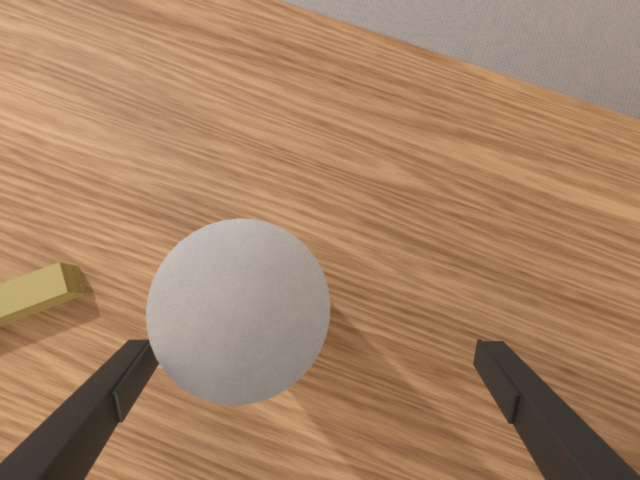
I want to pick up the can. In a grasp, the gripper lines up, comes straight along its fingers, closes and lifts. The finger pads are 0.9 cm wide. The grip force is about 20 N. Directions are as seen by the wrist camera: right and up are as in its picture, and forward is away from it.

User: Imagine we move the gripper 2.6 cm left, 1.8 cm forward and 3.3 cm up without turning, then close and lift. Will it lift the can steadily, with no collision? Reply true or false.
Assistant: true

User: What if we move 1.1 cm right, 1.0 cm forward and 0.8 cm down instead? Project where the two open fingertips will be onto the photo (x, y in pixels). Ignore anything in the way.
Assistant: [203, 367] and [496, 368]

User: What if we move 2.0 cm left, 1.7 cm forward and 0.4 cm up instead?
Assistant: [119, 325] and [396, 326]

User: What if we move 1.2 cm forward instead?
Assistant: [173, 340] and [459, 342]
